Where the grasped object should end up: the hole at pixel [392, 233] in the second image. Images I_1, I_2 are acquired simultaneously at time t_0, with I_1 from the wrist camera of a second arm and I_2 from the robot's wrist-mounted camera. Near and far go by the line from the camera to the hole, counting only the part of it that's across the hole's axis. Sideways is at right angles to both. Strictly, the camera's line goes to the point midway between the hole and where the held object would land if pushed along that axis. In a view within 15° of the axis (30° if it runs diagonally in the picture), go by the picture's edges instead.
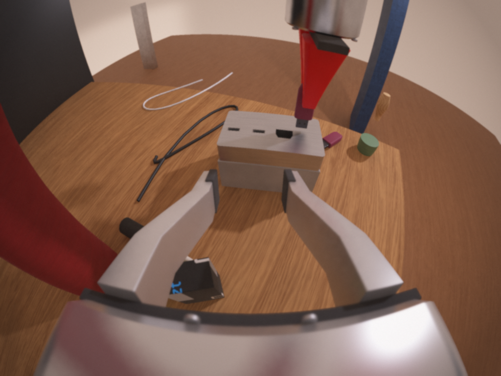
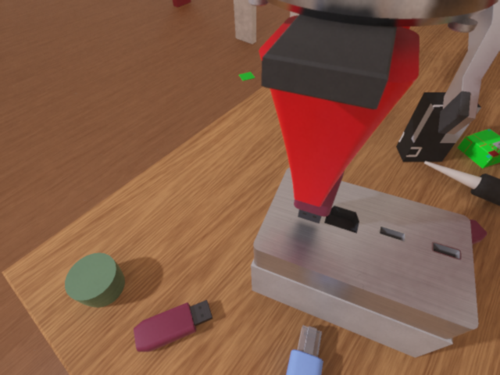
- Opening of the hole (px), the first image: [258, 131]
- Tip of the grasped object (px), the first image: [301, 126]
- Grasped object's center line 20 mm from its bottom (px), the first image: [304, 110]
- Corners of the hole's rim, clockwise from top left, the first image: [253, 129], [264, 130], [264, 133], [252, 132]
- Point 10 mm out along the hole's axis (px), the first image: [259, 123]
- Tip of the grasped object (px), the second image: [309, 217]
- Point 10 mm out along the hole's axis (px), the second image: [399, 223]
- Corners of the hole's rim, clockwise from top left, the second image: [380, 226], [404, 233], [404, 241], [379, 233]
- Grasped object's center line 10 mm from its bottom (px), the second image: [311, 207]
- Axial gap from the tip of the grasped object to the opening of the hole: 5 mm
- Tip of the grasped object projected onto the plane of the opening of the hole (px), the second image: [308, 221]
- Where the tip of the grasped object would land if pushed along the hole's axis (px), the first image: [300, 130]
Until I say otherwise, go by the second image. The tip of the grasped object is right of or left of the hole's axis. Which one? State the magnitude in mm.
Left, 41 mm
